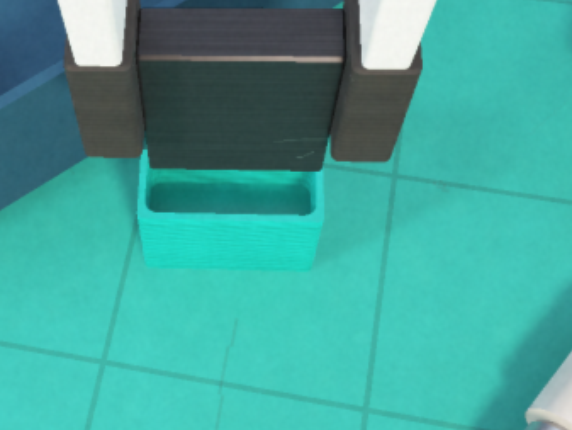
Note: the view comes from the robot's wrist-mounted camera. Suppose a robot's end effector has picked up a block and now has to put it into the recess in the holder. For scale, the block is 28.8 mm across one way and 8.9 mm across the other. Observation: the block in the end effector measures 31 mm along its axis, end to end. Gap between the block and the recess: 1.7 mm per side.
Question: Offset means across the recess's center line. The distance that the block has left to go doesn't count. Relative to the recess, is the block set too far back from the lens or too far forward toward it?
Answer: Too far forward toward the lens, 3 mm.
